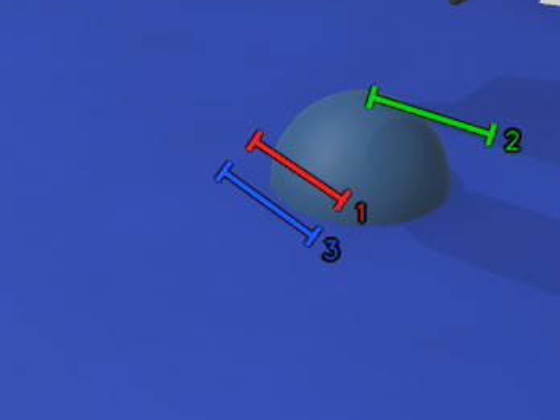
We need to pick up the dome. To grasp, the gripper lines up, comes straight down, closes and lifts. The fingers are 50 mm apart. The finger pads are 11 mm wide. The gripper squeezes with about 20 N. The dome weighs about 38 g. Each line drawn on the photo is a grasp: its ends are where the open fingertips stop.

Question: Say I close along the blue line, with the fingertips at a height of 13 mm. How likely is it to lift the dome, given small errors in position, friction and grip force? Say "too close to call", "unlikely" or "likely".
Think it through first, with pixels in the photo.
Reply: Open fingertips: (223, 171) and (313, 236)
Way in: clear.
Between the pads: nothing. They close 15 mm to the side of it.
Answer: unlikely
